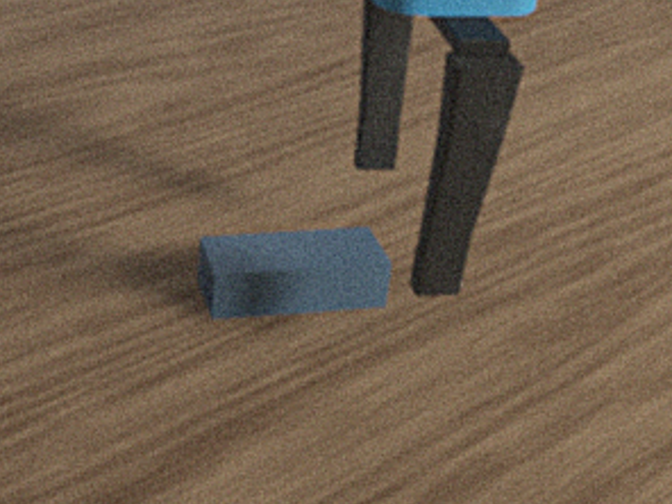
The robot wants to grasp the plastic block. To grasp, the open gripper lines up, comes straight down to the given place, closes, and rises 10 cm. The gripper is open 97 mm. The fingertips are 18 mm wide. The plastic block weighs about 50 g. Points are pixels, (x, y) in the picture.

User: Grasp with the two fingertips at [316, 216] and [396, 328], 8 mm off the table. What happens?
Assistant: It's held firmly, and lifts cleanly.
